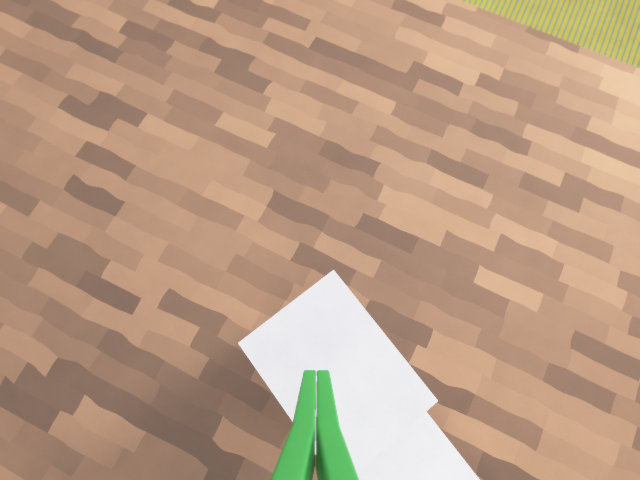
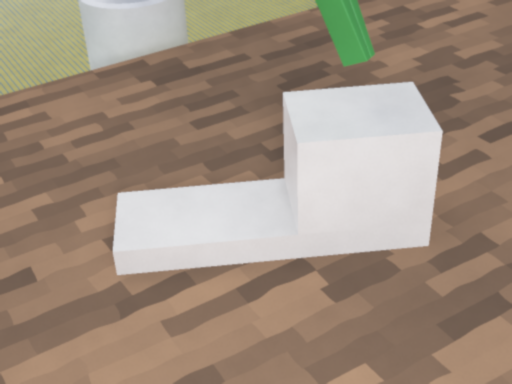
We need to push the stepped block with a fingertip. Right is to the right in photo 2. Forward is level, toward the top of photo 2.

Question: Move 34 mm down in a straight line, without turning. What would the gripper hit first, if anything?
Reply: The stepped block
